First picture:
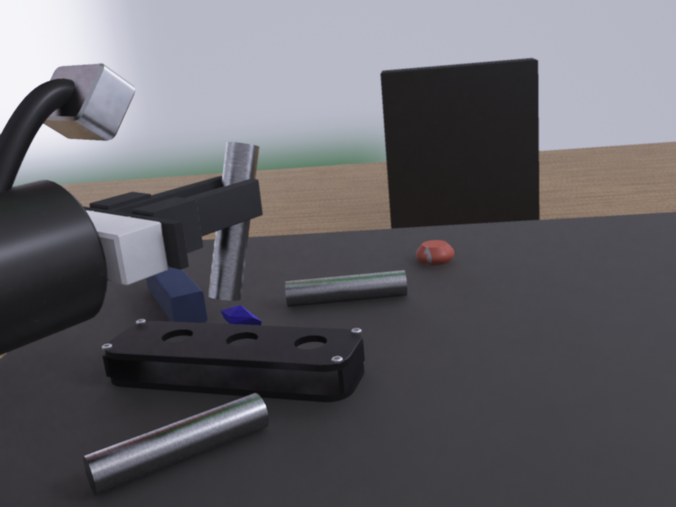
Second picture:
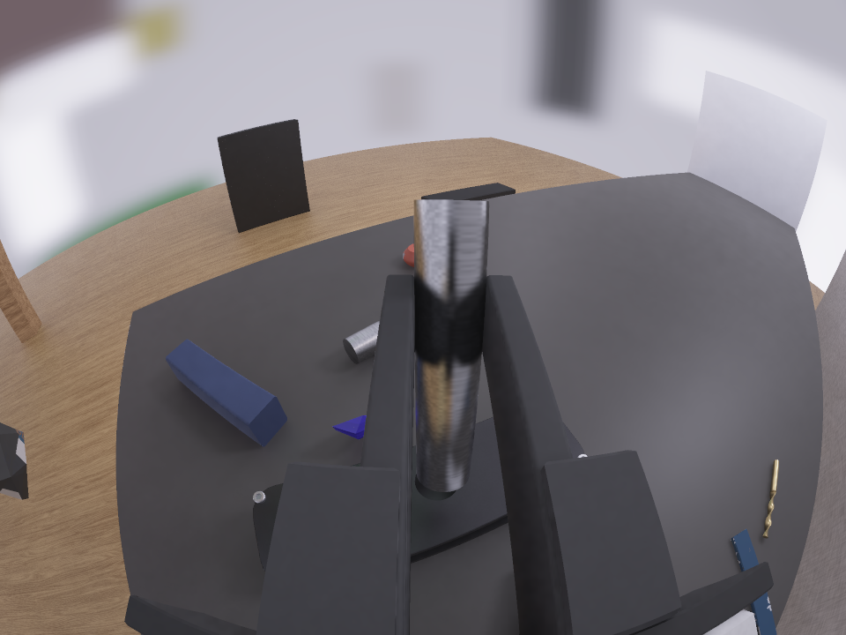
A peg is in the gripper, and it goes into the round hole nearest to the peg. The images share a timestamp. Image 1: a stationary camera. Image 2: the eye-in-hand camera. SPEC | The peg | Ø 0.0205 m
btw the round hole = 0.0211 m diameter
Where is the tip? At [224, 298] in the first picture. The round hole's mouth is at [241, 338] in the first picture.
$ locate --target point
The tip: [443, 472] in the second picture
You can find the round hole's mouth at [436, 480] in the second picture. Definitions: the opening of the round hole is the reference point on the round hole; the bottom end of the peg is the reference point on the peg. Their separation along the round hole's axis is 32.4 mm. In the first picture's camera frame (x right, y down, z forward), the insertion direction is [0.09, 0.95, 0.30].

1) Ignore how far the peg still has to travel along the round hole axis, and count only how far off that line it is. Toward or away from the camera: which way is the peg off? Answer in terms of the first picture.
Toward the camera
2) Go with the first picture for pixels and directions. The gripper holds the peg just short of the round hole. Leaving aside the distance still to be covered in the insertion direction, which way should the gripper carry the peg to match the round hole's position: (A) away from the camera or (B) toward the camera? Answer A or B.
A
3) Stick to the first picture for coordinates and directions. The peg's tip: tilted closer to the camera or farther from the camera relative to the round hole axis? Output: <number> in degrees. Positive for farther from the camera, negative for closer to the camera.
-13
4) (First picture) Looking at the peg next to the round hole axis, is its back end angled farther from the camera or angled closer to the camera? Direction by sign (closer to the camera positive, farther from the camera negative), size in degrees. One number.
-13
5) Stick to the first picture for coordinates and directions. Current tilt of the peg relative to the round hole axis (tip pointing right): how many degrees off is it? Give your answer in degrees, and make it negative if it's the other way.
-15
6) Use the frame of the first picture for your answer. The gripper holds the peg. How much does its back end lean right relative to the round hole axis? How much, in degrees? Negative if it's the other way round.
+15
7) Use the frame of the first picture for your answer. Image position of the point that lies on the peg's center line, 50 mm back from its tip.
[234, 218]
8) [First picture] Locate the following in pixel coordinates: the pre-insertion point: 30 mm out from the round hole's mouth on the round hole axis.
[235, 295]
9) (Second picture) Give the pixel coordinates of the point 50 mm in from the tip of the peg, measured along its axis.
[448, 357]
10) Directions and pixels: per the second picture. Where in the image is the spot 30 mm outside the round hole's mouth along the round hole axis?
[439, 452]
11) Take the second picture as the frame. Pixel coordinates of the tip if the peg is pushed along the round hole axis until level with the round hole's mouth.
[439, 500]
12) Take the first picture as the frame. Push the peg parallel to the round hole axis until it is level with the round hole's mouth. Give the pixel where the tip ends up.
[231, 345]
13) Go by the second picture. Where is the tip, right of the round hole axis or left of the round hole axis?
right
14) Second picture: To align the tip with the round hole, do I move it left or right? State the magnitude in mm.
left, 2 mm
